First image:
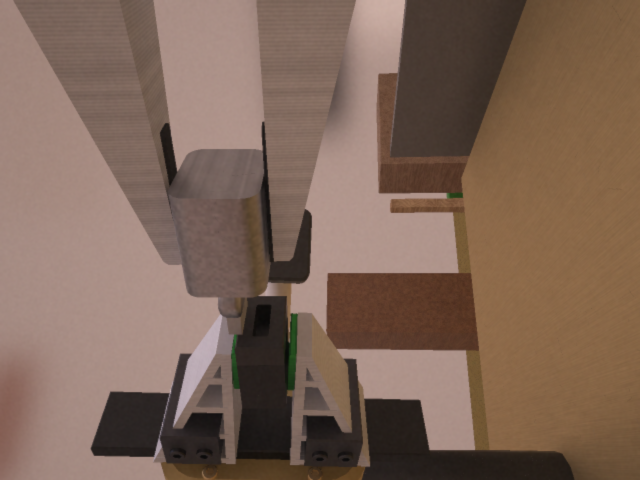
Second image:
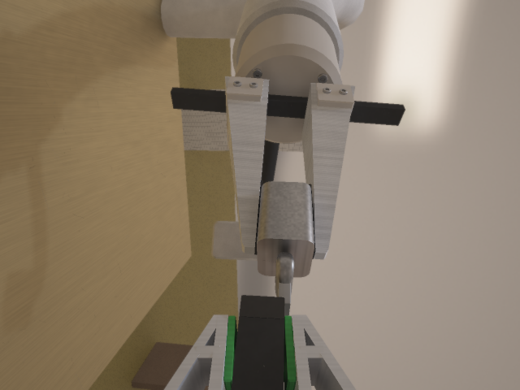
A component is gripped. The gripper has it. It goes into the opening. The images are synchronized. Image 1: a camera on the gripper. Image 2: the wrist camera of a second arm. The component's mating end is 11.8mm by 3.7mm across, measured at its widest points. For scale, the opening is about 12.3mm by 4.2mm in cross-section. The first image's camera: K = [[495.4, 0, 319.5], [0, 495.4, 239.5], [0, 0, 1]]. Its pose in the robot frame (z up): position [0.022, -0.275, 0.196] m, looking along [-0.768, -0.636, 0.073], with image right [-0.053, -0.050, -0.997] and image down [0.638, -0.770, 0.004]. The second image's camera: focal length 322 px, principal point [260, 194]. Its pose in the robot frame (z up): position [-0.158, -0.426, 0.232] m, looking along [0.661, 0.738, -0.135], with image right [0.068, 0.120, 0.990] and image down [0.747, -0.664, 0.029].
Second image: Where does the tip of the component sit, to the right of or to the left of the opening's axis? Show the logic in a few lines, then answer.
Tip at [283, 311], opening at [263, 310]
Gap along the axis ≈ 0.1 mm
Pushed straight in, it lands at [283, 311]
Its miss has a component of 20.8 px right
Scale that way ≈ 3.26 px/mm
Offset = 20.8 / 3.26 = 6.4 mm
Final answer: right

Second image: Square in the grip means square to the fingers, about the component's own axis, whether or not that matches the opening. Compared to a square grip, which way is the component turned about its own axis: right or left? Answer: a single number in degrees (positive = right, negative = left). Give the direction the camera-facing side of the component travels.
-4

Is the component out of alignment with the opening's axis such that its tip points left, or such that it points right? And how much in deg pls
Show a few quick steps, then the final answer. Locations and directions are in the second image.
Tip at [283, 311]
30 mm back along its center line: [284, 231]
If it were straight, that would be at [284, 231]
The difference has a component of 0.0 px left
At about 2.71 px/mm, that's 0.0 / 2.71 = 0.0 mm
Its tail end leans asin(0.0 / 30) = 0° that way
Final answer: 0°
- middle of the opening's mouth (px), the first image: [262, 319]
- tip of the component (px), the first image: [238, 319]
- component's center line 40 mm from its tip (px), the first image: [222, 187]
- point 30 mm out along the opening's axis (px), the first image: [254, 225]
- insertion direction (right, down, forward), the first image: [-0.01, 0.83, 0.56]
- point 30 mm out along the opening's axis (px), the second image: [267, 231]
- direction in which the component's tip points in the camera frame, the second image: [-0.06, 0.74, -0.67]
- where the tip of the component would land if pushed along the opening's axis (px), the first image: [238, 320]

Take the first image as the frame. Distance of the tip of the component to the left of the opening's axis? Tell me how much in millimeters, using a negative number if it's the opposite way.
6.3
